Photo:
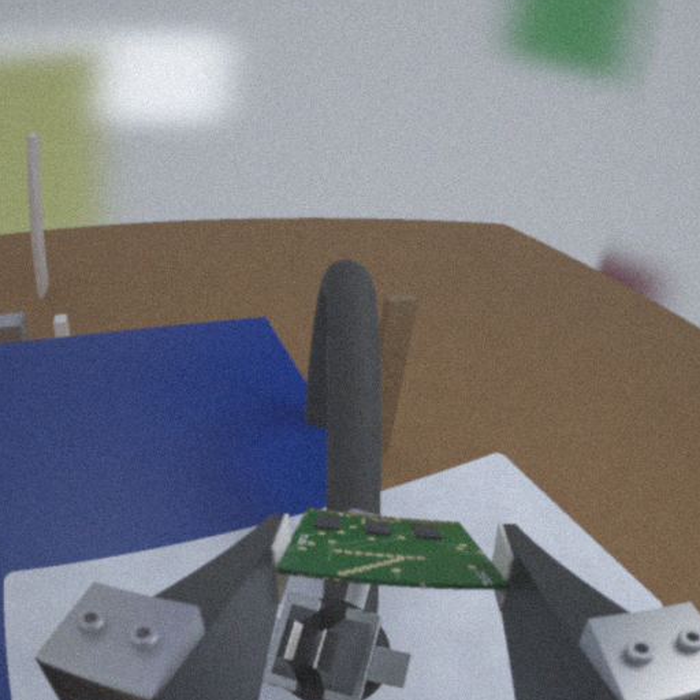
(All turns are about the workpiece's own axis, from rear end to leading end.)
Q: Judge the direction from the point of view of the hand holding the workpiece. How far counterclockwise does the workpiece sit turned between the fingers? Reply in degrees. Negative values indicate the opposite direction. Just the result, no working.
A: -4
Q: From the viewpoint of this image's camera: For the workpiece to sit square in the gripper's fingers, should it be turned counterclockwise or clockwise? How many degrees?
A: counterclockwise, 4°
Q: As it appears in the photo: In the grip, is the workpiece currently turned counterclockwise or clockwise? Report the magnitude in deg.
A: clockwise, 4°
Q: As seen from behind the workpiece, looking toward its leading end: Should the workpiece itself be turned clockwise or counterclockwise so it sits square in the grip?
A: counterclockwise
